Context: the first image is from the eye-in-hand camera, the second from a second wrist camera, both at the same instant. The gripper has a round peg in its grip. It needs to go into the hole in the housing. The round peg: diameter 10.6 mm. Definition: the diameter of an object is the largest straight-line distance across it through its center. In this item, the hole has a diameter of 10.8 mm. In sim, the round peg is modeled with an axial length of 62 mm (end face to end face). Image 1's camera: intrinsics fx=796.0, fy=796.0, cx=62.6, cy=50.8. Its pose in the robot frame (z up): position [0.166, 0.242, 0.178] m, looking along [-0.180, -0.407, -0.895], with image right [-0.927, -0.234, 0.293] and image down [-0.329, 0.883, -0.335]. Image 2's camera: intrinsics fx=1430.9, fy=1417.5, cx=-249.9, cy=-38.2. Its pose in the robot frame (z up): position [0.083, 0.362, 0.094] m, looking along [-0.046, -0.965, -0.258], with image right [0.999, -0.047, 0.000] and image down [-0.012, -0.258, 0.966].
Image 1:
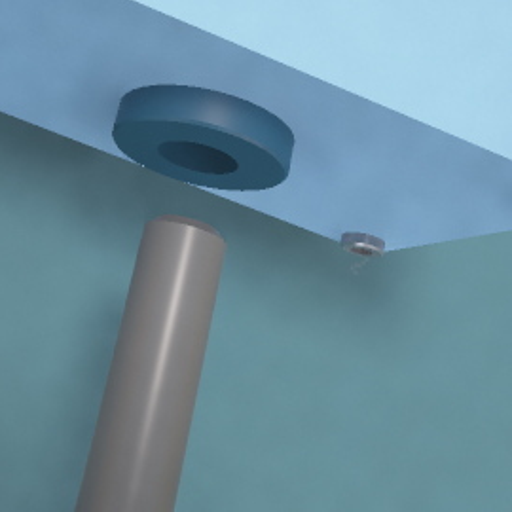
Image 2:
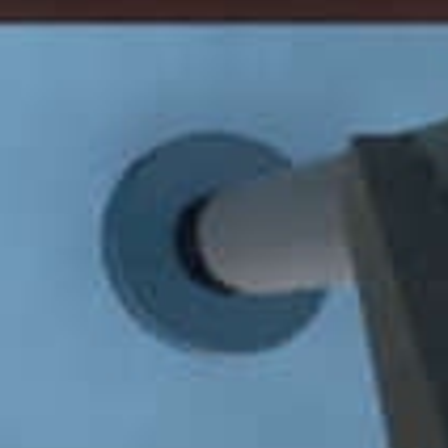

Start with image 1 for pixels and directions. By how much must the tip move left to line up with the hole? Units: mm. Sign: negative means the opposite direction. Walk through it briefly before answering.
Tip at (187, 226), hole at (197, 157)
Gap along the axis ≈ 9.3 mm
Pushed straight in, it lands at (202, 159)
Its miss has a component of 5.0 px right
Scale that way ≈ 7.68 px/mm
Offset = 5.0 / 7.68 = 0.7 mm
Final answer: 0.7
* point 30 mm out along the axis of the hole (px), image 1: (144, 394)
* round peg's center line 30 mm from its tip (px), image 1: (130, 482)
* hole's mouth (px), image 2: (224, 242)
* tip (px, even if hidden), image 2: (248, 239)
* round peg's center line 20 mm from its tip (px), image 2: (327, 222)
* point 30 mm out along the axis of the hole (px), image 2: (337, 218)
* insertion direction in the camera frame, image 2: [0.00, 0.26, 0.97]
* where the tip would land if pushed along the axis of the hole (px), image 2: (218, 245)
